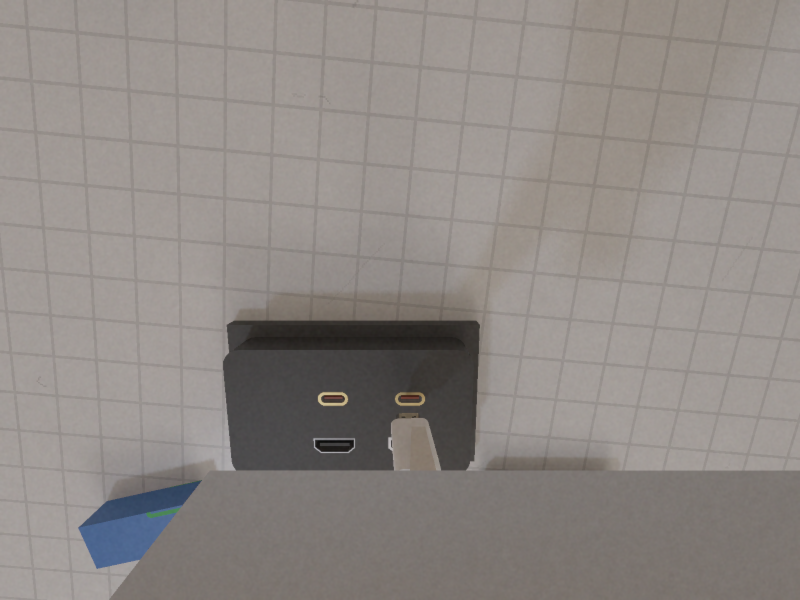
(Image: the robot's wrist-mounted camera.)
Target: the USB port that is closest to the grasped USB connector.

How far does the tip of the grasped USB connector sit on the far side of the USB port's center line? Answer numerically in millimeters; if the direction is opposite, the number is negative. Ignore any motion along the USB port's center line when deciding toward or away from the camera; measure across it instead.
3
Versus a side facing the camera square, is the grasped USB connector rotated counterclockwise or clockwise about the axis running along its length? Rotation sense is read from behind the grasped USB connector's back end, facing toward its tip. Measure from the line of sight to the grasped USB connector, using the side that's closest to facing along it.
Clockwise
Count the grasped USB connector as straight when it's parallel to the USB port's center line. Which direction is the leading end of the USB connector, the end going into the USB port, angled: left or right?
left
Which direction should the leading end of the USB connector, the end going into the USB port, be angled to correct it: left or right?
right
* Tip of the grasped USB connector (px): (407, 416)
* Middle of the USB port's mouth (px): (410, 398)
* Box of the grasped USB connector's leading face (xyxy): [396, 412, 419, 419]
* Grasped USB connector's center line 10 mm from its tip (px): (410, 430)
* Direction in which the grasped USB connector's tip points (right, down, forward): [-0.06, -0.18, 0.98]
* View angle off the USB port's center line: 25.0°
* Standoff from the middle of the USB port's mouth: 7 mm
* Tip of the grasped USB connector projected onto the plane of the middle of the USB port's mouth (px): (407, 406)
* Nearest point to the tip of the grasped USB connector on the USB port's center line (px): (410, 407)
